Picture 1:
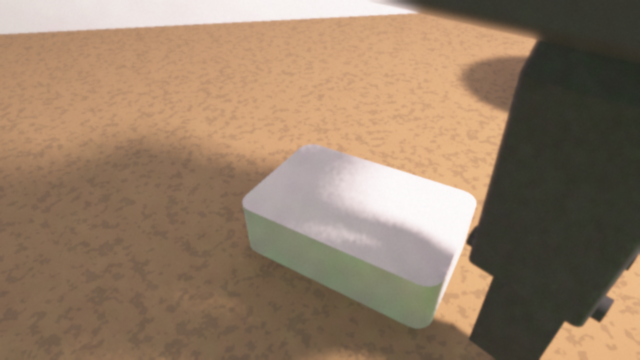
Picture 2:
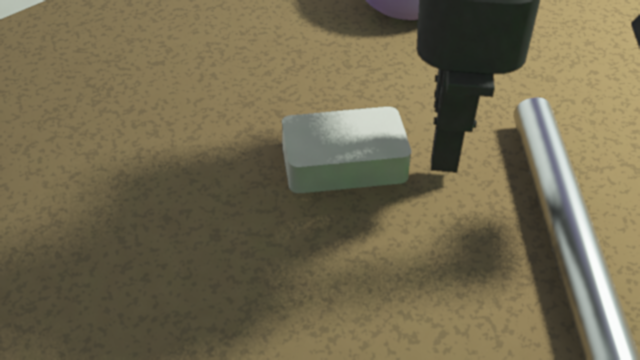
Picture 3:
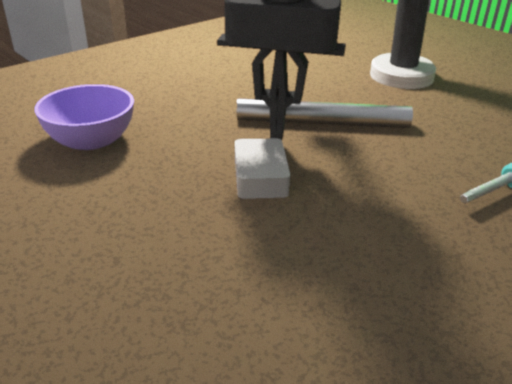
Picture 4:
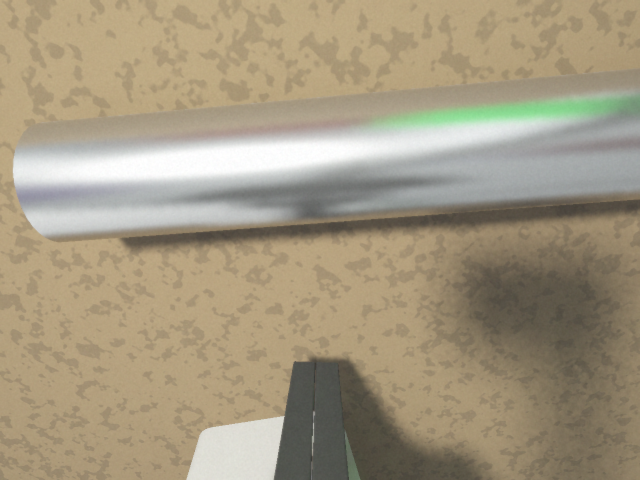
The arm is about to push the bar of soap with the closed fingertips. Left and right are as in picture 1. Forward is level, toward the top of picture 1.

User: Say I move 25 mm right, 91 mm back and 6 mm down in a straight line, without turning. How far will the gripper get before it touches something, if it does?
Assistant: About 54 mm
